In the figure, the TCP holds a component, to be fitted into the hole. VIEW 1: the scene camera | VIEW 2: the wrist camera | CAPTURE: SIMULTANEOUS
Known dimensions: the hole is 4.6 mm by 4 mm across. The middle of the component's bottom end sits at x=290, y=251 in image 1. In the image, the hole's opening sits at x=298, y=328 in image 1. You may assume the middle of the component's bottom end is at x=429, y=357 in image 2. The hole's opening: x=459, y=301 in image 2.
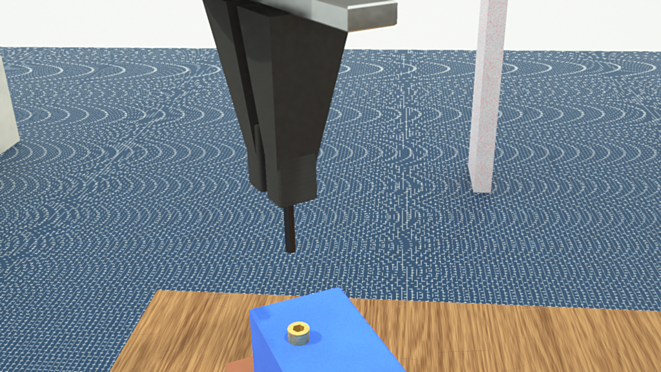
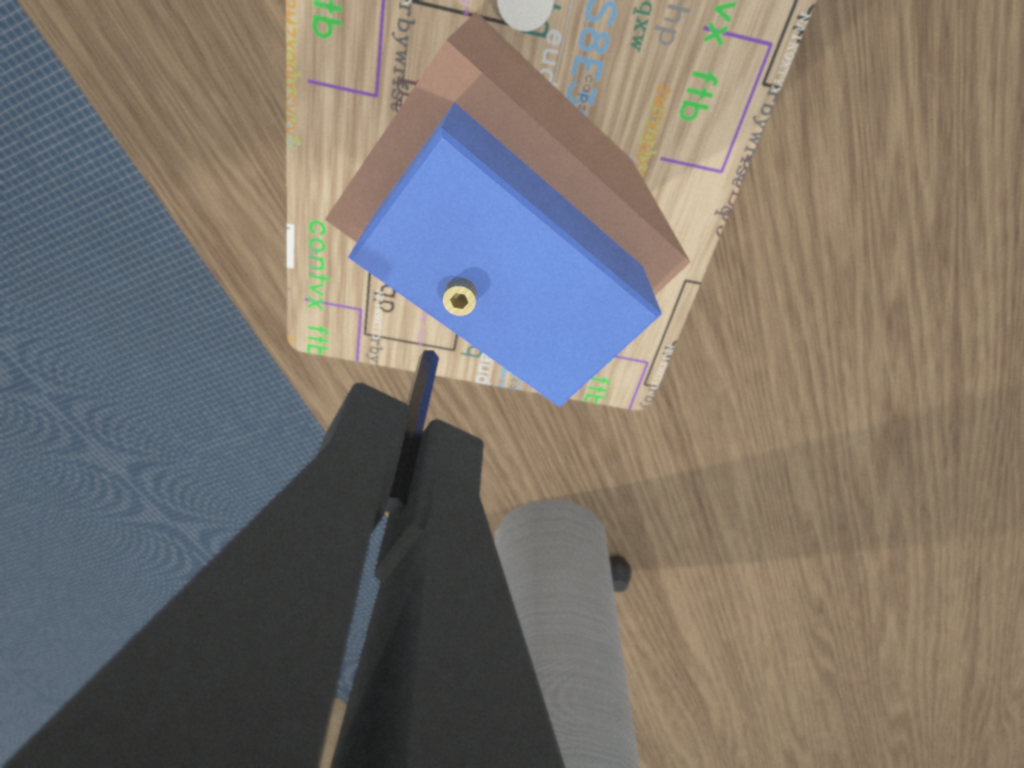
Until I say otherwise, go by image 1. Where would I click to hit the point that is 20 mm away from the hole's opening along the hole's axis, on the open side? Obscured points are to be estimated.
x=296, y=281
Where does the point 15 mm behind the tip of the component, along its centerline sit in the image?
x=288, y=212
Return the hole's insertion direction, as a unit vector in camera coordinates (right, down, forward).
[0.02, 0.91, 0.42]
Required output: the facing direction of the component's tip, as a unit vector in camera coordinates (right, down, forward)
[0.02, 0.91, 0.42]
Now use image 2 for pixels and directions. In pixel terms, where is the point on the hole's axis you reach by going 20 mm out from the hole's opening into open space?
x=451, y=342
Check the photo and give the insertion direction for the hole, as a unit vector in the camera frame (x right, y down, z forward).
[0.01, -0.56, 0.83]
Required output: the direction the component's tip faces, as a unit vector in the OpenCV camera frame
[0.02, -0.56, 0.83]
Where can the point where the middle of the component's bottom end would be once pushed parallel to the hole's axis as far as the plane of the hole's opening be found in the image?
x=445, y=291
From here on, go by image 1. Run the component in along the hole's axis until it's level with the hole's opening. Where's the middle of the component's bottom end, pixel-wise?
x=294, y=322
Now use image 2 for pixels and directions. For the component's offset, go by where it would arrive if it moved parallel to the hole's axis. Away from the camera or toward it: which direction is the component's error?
Toward the camera.
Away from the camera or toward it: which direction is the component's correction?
Away from the camera.
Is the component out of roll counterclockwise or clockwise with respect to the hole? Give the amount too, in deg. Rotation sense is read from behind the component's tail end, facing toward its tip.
counterclockwise, 8 degrees
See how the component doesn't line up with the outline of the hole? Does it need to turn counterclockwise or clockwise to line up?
clockwise
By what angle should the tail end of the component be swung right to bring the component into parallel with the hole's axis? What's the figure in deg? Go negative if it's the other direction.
0
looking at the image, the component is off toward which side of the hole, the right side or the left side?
the left side
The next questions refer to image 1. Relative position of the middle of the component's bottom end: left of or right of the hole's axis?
left
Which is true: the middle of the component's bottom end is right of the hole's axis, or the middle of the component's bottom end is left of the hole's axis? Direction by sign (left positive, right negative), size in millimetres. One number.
1.5
